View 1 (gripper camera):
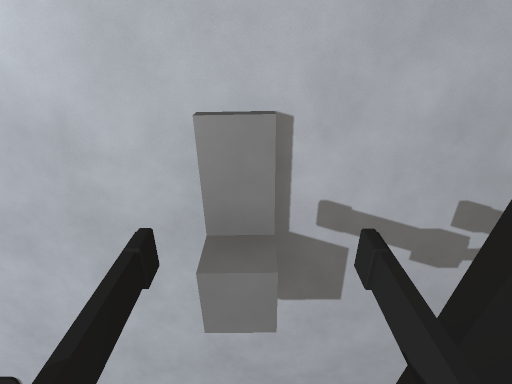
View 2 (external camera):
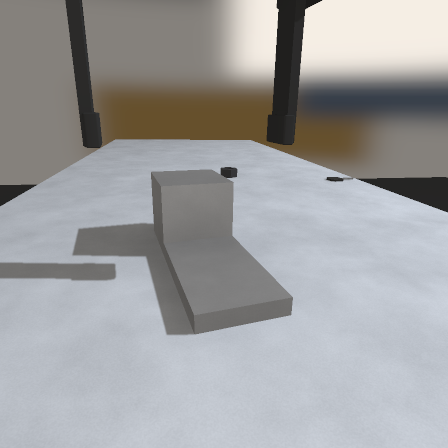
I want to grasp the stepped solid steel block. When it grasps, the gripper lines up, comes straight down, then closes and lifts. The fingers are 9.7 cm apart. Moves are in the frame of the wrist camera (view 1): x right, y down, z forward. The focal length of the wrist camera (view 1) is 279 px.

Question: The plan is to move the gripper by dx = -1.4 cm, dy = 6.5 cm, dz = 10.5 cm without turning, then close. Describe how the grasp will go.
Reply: It swings in the fingers, since they grip too far from its center of mass.

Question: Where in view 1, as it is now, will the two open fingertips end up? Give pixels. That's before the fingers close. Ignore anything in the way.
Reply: (183, 298) and (296, 298)
